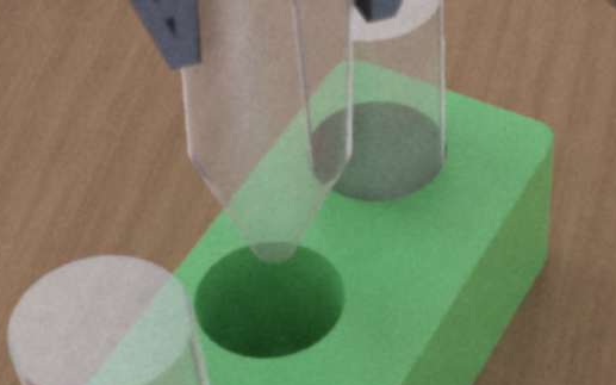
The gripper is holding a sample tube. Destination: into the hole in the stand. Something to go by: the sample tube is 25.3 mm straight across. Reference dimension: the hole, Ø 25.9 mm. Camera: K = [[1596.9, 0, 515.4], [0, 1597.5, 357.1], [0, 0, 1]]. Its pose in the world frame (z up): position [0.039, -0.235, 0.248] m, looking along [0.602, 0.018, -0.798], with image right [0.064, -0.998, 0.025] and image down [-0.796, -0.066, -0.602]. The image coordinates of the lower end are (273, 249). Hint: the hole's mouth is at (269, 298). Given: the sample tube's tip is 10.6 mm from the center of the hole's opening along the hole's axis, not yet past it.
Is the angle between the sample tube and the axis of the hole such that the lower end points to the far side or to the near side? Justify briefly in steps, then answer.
Lower end at (273, 249)
30 mm back along its center line: (268, 107)
If it were straight, that would be at (254, 120)
The difference has a component of 11.5 px to the far side
At about 4.62 px/mm, that's 11.5 / 4.62 = 2.5 mm
Its top leans asin(2.5 / 30) = 5° that way, so its lower end points to the near side
=> near side
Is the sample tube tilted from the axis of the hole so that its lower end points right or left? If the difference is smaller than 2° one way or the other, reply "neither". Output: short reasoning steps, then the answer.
Lower end at (273, 249)
30 mm back along its center line: (268, 107)
If it were straight, that would be at (254, 120)
The difference has a component of 15.7 px right
At about 6.61 px/mm, that's 15.7 / 6.61 = 2.4 mm
Its top leans asin(2.4 / 30) = 5° that way, so its lower end points left
=> left
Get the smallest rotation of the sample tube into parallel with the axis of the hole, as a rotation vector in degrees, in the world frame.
[-3, -6, 0]
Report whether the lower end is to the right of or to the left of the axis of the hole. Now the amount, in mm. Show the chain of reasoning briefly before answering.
Lower end at (273, 249), hole at (269, 298)
Gap along the axis ≈ 10.6 mm
Pushed straight in, it lands at (279, 290)
Its miss has a component of 10.9 px right
Scale that way ≈ 5.88 px/mm
Offset = 10.9 / 5.88 = 1.9 mm
=> right, 1.9 mm
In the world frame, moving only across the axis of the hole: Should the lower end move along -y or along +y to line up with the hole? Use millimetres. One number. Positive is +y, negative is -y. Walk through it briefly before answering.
Move right ≈ -1.9 mm, along [0.27, -0.96, 0.00]
Move to the far side ≈ -1.6 mm, along [0.96, 0.27, 0.00]
y: -1.9 × -0.96 + -1.6 × 0.27 = 1.4 mm
=> 1.4
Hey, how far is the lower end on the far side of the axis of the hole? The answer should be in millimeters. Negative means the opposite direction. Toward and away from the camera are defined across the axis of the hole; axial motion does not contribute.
1.6
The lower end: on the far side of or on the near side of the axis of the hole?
far side
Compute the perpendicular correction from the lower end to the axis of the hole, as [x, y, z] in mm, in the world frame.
[-2.0, 1.4, 0.0]
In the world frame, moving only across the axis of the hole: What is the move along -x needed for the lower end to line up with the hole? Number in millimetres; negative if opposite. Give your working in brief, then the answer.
Move right ≈ -1.9 mm, along [0.27, -0.96, 0.00]
Move to the far side ≈ -1.6 mm, along [0.96, 0.27, 0.00]
x: -1.9 × 0.27 + -1.6 × 0.96 = -2.0 mm
=> 2.0
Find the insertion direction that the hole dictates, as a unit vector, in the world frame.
[0.00, 0.00, -1.00]
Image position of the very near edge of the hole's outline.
(278, 357)
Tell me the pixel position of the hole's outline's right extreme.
(344, 288)
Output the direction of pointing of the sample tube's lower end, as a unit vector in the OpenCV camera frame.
[-0.09, 0.67, 0.73]
